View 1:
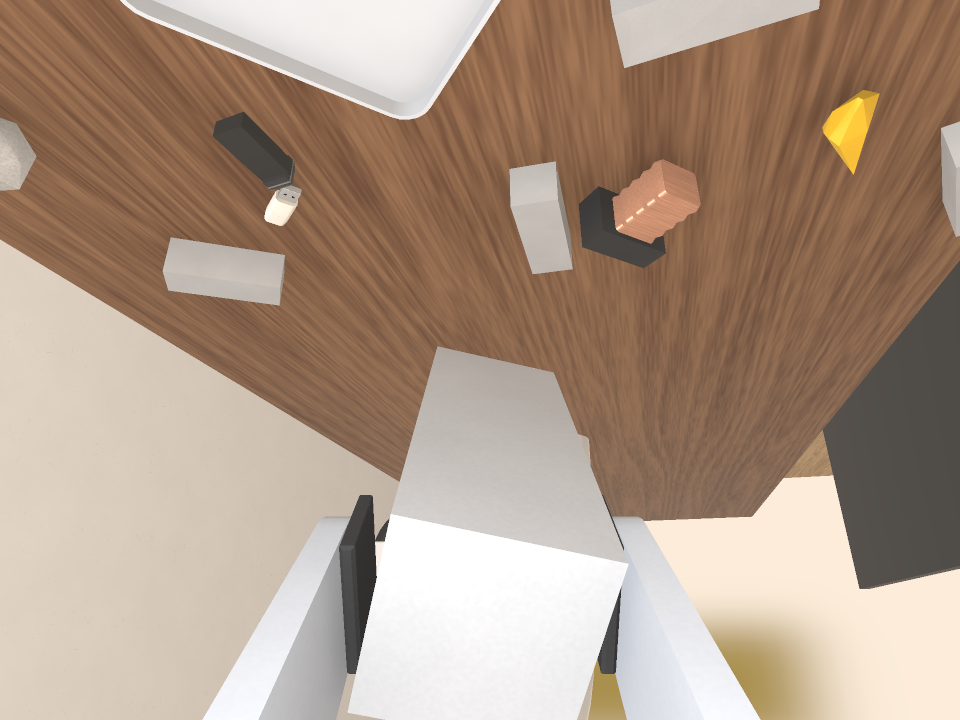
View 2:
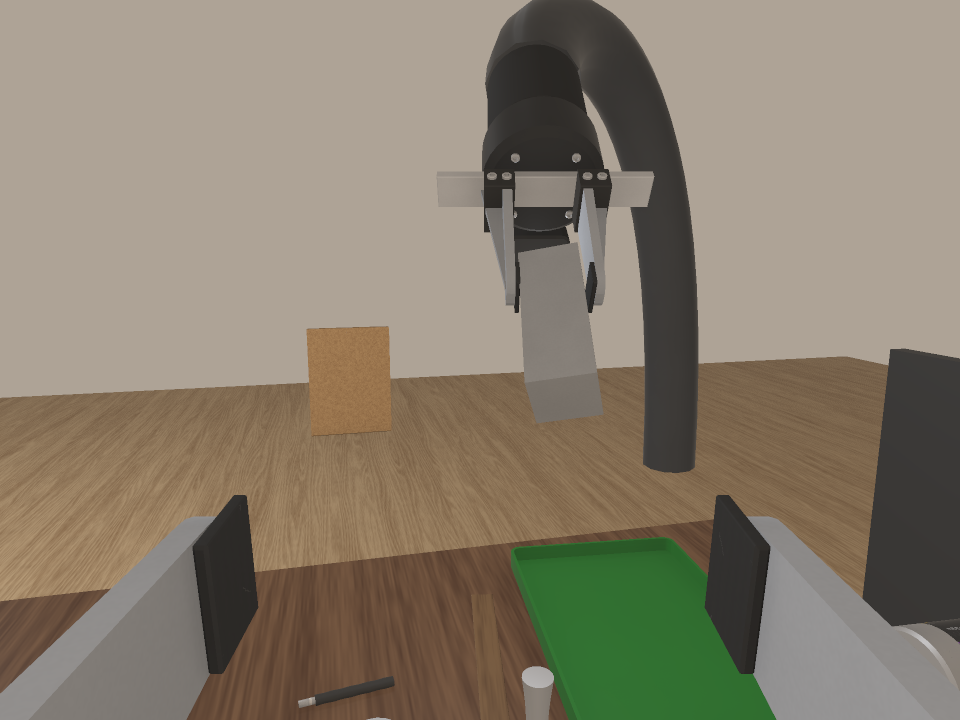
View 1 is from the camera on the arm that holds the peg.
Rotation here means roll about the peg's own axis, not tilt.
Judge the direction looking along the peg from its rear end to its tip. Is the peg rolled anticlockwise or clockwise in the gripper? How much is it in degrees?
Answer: clockwise, 13°

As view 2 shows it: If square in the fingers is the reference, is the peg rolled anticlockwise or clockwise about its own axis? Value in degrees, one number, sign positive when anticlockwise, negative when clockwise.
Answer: 13

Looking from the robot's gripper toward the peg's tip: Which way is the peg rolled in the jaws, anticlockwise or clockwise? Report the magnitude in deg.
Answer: clockwise, 13°
